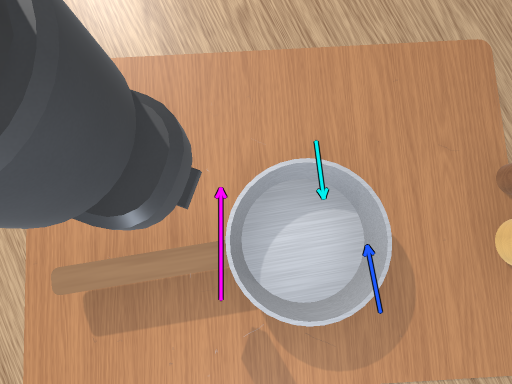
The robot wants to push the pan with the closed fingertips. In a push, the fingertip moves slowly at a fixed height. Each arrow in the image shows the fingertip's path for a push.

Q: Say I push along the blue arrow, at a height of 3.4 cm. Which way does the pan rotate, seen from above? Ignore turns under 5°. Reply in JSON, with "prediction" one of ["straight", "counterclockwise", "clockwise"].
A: {"prediction": "counterclockwise"}
